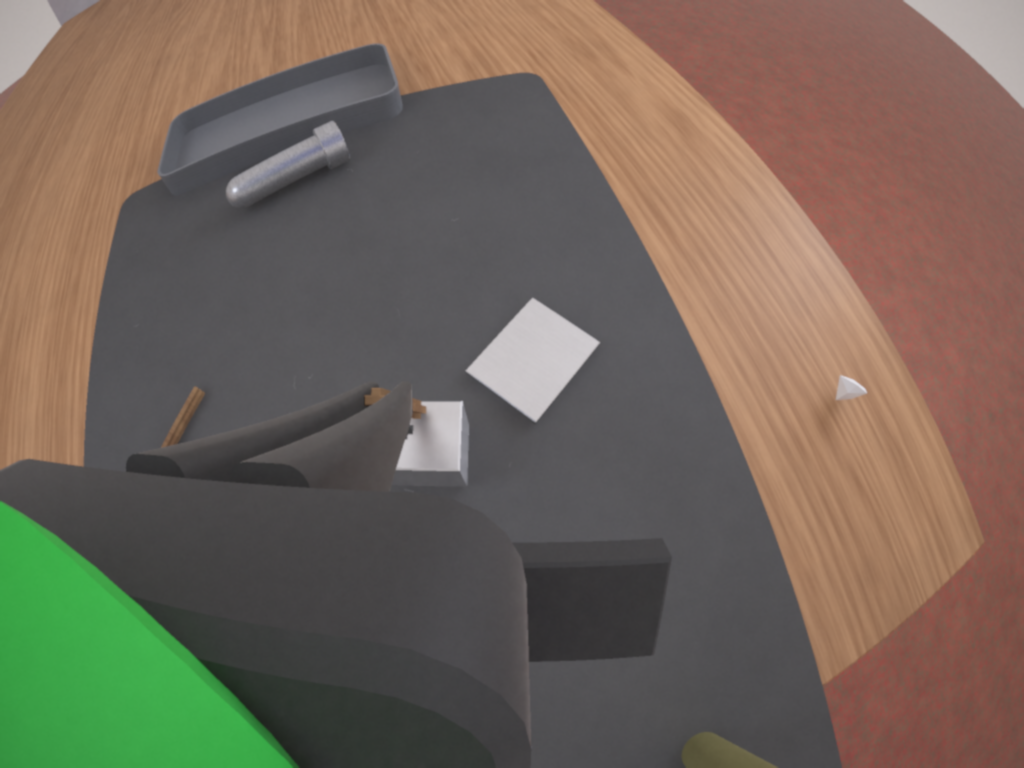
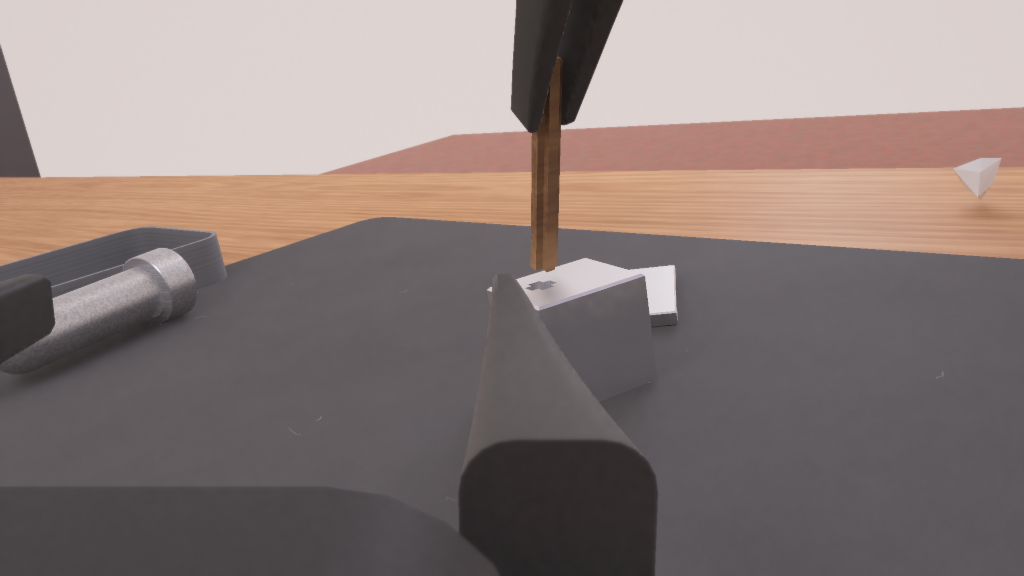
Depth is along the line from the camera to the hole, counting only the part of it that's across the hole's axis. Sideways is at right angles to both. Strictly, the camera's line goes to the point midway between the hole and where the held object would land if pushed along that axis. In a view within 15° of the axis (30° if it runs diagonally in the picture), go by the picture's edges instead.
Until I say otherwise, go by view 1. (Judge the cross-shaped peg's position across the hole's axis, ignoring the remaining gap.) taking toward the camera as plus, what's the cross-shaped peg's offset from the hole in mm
-3.5 mm
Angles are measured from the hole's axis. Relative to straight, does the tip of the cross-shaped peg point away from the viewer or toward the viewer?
away
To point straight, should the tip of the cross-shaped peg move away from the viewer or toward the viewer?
toward
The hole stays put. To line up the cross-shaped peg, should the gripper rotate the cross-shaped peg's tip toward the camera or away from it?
Rotate the tip 15° toward the camera.
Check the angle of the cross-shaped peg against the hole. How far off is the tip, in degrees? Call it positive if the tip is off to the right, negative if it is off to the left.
+10°
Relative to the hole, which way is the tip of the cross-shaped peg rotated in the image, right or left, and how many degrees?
Right, 10 degrees
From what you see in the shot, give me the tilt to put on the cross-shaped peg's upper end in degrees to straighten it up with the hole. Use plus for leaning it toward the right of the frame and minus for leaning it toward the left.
10°
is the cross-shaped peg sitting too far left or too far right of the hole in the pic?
too far right
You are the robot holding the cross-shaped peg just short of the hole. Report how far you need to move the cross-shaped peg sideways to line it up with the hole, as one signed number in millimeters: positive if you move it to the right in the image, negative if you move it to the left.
-10.6 mm
